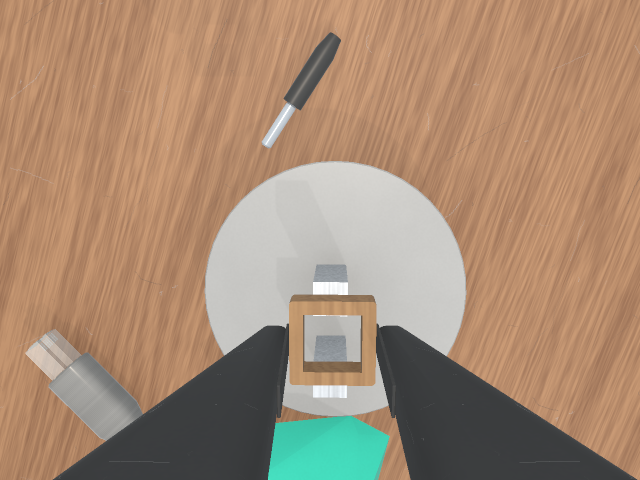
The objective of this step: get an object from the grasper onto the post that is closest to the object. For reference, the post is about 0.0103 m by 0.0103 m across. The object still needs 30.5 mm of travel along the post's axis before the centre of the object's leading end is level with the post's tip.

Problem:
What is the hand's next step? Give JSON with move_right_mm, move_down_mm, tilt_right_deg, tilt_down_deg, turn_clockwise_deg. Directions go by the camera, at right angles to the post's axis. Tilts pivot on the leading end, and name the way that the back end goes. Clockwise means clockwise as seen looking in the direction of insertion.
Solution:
{"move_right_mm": -0.8, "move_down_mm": -1.0, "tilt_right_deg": 0, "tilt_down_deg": 0, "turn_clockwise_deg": 0}
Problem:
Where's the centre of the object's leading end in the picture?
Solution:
[332, 334]
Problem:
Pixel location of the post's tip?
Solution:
[330, 299]
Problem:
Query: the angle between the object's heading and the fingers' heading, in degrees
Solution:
5
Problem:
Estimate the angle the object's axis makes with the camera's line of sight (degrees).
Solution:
18
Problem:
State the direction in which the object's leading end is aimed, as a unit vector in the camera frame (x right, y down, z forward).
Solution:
[0.03, -0.13, 0.99]
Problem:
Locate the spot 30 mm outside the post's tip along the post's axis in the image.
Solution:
[329, 329]
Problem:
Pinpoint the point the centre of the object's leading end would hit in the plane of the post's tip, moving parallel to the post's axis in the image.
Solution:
[333, 302]
